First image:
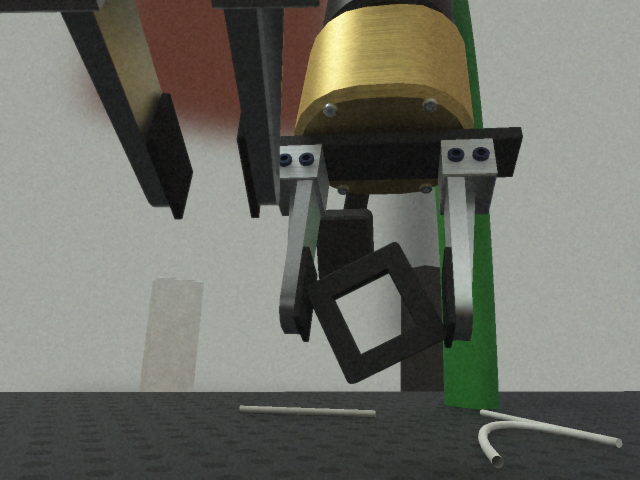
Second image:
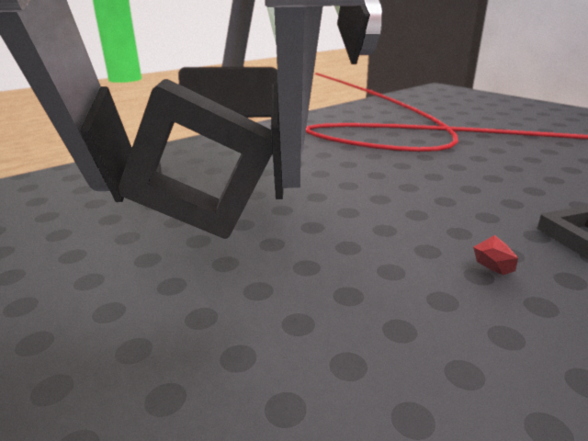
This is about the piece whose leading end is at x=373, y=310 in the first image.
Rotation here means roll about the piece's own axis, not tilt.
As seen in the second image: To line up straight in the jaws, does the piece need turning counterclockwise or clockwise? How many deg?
Counterclockwise, 28°

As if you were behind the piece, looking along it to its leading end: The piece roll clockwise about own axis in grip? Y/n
Yes

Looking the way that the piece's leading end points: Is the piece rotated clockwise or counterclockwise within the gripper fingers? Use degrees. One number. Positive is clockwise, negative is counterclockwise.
+28

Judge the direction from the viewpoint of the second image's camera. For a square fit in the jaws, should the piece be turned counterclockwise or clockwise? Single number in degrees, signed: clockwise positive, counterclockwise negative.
-28

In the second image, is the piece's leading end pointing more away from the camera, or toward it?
Away
